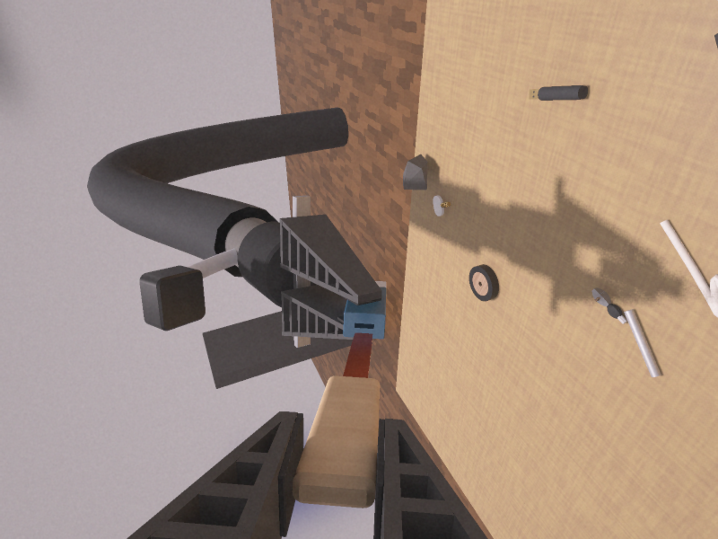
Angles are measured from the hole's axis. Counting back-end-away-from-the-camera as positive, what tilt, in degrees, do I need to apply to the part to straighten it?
10 degrees
